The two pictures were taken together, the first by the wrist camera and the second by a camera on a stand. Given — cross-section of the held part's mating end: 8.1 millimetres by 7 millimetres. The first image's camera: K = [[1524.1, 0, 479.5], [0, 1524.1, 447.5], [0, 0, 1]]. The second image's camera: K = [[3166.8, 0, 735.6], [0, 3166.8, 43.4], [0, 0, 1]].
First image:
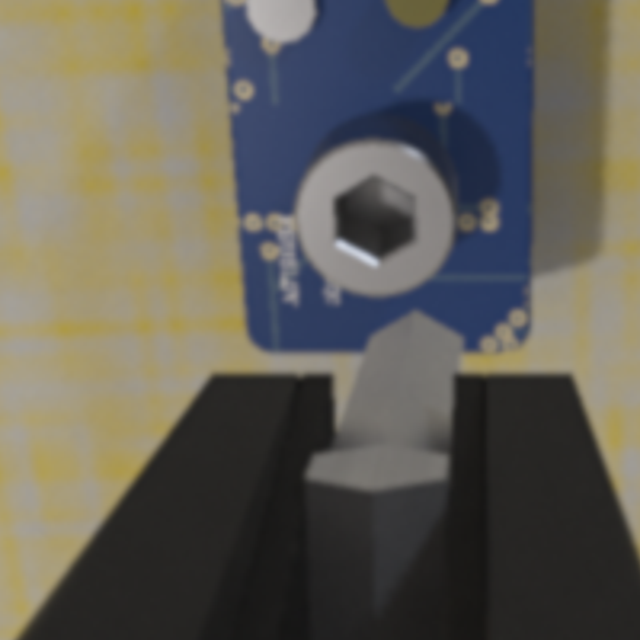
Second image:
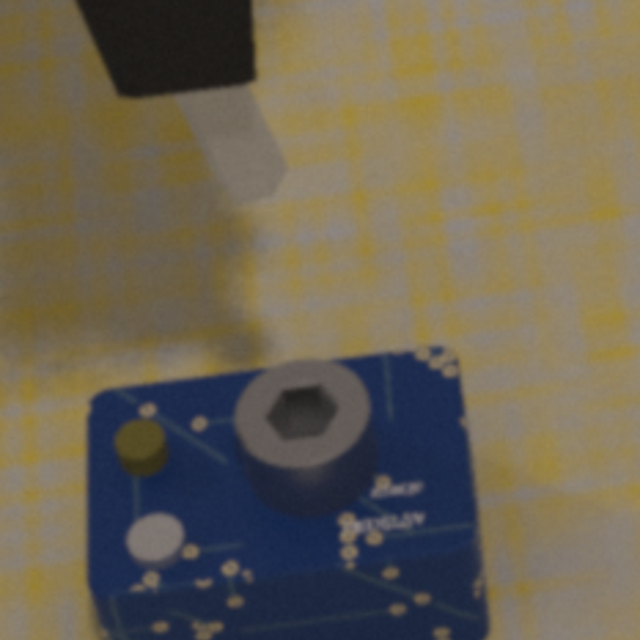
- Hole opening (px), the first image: (375, 220)
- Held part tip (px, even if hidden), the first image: (416, 360)
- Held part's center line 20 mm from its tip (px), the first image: (402, 429)
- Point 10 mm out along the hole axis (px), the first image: (368, 253)
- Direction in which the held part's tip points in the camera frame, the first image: [0.01, -0.28, 0.96]
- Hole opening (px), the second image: (301, 410)
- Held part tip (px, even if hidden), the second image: (255, 179)
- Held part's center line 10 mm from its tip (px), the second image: (227, 122)
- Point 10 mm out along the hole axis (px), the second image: (290, 359)
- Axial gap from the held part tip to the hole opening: 36.2 mm
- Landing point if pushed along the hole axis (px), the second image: (296, 374)
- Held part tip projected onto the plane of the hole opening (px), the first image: (430, 217)

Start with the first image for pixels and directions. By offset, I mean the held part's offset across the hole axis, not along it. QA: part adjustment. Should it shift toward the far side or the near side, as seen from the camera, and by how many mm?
Far side, 1.2 mm

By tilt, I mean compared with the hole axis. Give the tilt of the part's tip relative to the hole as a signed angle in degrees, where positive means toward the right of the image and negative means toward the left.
+2°

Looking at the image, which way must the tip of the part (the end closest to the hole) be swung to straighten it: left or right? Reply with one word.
left

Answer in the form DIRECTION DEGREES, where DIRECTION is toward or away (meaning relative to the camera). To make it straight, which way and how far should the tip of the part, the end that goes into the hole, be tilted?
toward 10

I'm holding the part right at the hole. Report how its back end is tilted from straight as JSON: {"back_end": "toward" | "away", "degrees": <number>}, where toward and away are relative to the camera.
{"back_end": "toward", "degrees": 10}

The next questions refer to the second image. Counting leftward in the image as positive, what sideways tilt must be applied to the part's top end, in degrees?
-10°
